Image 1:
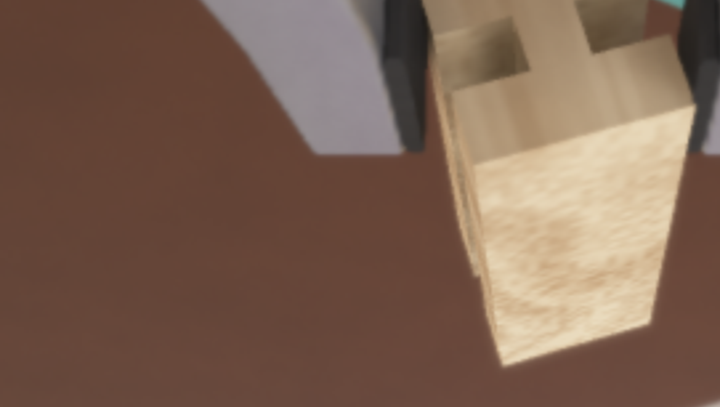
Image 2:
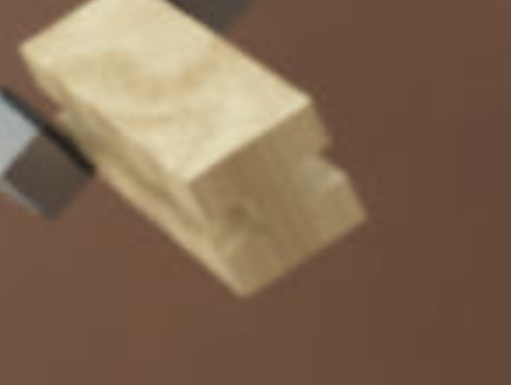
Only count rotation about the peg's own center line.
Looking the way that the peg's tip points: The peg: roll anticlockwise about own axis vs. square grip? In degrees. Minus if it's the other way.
17
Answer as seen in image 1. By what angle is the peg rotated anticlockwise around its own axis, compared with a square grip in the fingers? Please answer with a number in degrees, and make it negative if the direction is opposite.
17
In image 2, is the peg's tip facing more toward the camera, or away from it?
toward
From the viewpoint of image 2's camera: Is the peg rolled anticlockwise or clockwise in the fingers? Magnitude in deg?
17 degrees clockwise
